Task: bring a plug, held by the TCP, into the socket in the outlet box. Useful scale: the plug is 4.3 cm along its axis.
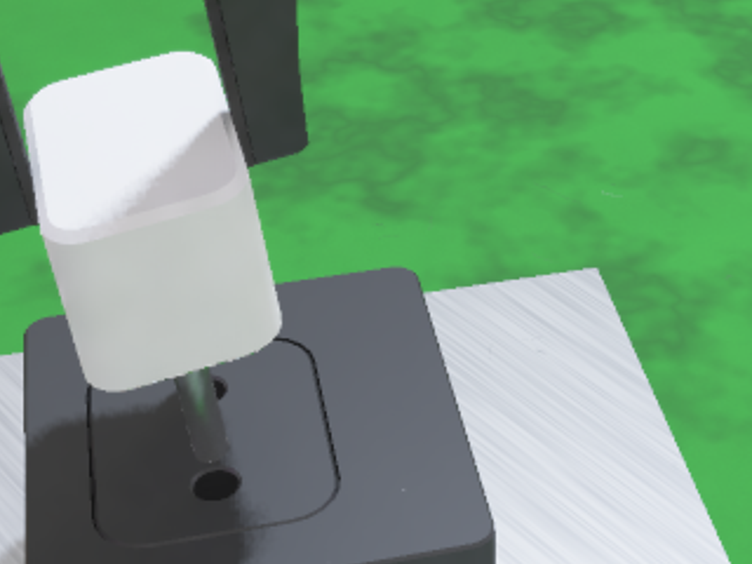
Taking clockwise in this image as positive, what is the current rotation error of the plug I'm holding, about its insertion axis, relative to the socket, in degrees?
-3.8°
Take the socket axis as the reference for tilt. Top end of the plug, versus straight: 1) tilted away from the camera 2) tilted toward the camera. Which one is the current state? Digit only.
2
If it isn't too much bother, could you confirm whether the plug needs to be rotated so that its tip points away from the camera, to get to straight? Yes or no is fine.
No
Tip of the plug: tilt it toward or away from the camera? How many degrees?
Toward, 3.3°
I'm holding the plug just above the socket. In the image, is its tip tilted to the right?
Yes
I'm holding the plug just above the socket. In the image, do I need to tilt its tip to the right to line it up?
No
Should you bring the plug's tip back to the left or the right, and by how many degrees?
The left, 6.9°
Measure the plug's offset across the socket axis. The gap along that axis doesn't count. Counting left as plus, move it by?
-0.7 mm
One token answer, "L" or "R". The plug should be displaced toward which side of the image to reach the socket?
R
